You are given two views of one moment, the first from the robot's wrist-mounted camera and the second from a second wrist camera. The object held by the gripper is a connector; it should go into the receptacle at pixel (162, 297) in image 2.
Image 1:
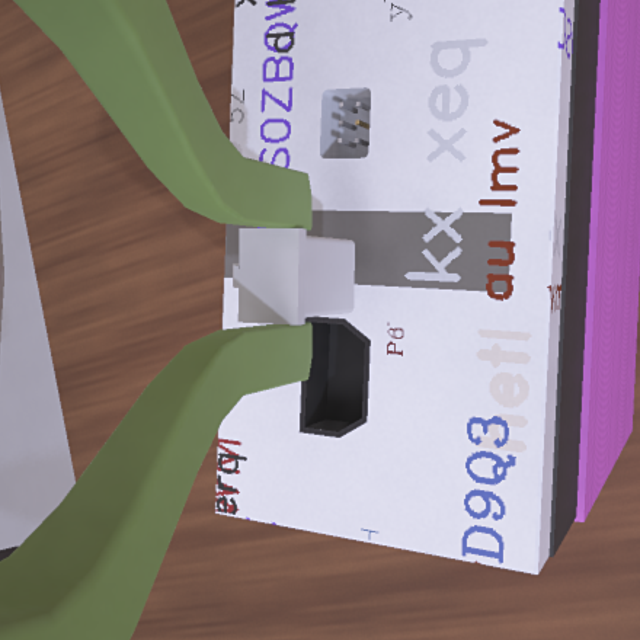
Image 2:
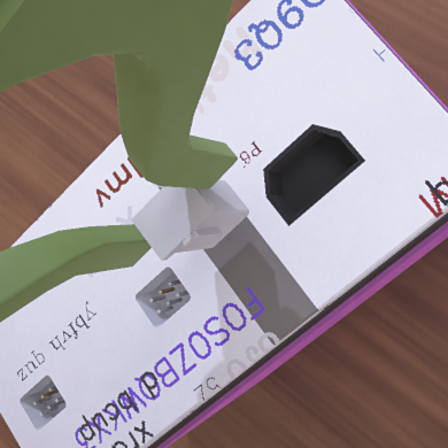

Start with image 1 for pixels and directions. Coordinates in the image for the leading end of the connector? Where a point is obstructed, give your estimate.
(329, 276)

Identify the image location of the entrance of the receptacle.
(345, 123)

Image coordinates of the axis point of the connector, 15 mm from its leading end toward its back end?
(281, 276)

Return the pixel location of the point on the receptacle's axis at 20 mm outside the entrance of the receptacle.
(285, 98)

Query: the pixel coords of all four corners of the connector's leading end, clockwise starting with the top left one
(305, 239), (355, 239), (354, 313), (304, 311)

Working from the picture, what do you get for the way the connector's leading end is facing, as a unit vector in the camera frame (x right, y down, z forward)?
[0.40, 0.00, 0.92]

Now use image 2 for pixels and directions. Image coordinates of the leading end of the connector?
(217, 214)

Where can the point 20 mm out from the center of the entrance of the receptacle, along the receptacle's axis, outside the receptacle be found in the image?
(109, 311)

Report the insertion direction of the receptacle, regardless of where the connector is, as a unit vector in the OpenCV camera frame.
[0.40, 0.00, 0.92]

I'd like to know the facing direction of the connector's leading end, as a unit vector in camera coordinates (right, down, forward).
[0.40, 0.00, 0.92]

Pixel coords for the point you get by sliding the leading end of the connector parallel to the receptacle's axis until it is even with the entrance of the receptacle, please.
(236, 213)

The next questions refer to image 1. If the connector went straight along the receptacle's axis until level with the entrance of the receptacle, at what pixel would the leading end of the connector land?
(354, 276)

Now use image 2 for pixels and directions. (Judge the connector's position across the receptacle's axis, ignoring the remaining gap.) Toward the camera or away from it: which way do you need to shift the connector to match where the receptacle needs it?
Away

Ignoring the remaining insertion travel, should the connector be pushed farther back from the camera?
Yes.
